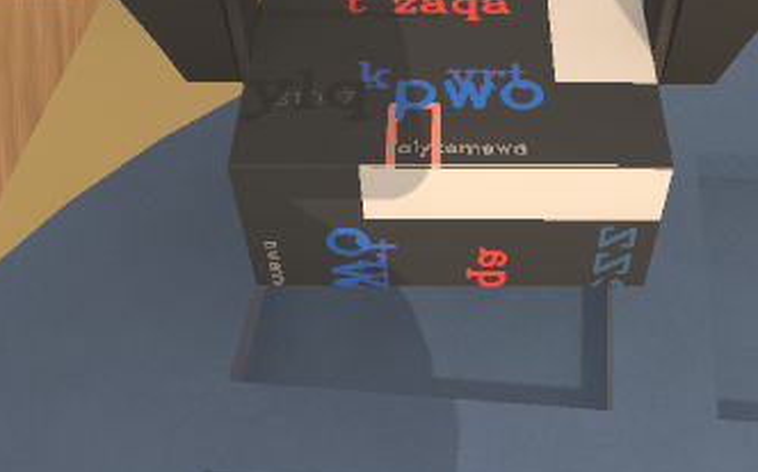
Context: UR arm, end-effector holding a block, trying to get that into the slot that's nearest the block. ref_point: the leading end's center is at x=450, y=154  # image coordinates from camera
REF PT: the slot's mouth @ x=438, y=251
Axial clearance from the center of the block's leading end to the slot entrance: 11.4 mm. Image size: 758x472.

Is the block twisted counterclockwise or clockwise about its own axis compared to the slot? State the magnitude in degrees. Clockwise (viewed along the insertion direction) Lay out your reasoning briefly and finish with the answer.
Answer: Across its leading end, its midline runs from x=278, y=153 to x=623, y=155
Matched to the slot, that would run from x=280, y=143 to x=624, y=165
So it's rolled about 5° counterclockwise
So: 5° counterclockwise

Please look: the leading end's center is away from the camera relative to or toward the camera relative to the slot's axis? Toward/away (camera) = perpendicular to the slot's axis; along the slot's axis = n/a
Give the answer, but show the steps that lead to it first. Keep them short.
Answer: Leading end at x=450, y=154, slot at x=438, y=251
Gap along the axis ≈ 11.4 mm
Pushed straight in, it lands at x=450, y=211
Its miss has a component of 39.9 px away from the camera
Scale that way ≈ 4.97 px/mm
Offset = 39.9 / 4.97 = 8.0 mm
So: away

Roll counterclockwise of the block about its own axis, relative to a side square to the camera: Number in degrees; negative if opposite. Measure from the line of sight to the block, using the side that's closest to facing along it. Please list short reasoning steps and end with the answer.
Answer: Across its leading end, its midline runs from x=278, y=153 to x=623, y=155
Square to the camera, that would run from x=278, y=153 to x=623, y=155
So it's rolled about 0°
So: 0

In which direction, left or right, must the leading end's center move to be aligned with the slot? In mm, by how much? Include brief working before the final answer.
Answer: Leading end at x=450, y=154, slot at x=438, y=251
Gap along the axis ≈ 11.4 mm
Pushed straight in, it lands at x=450, y=211
Its miss has a component of 12.9 px right
Scale that way ≈ 6.76 px/mm
Offset = 12.9 / 6.76 = 1.9 mm
So: 1.9 mm left

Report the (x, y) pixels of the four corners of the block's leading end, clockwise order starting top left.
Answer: x=294, y=46, x=607, y=47, x=643, y=287, x=257, y=286

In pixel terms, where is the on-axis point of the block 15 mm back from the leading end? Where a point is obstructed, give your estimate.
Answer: x=451, y=65

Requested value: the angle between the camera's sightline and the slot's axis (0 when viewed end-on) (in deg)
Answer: 42

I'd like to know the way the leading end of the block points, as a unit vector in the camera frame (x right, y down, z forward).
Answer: [-0.01, 0.58, 0.81]
